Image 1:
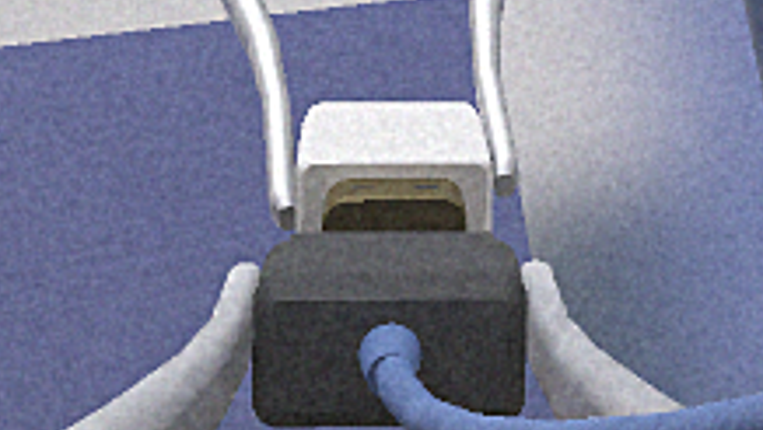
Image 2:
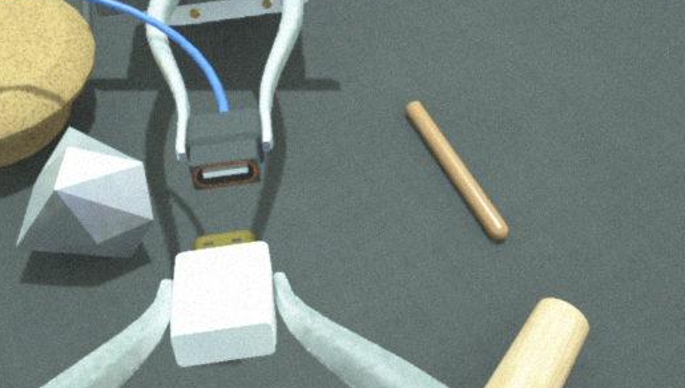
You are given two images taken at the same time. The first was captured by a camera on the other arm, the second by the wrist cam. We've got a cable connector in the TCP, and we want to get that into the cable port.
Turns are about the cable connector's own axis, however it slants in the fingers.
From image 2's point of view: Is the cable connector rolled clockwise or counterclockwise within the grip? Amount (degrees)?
Counterclockwise, 8 deg
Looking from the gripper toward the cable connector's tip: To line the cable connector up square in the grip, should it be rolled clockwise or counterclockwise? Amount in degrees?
Clockwise, 8 deg
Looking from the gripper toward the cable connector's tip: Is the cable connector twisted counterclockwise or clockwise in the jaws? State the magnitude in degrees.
Counterclockwise, 8 deg
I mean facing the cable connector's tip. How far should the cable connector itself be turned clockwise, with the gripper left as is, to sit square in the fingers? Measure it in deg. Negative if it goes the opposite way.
-8
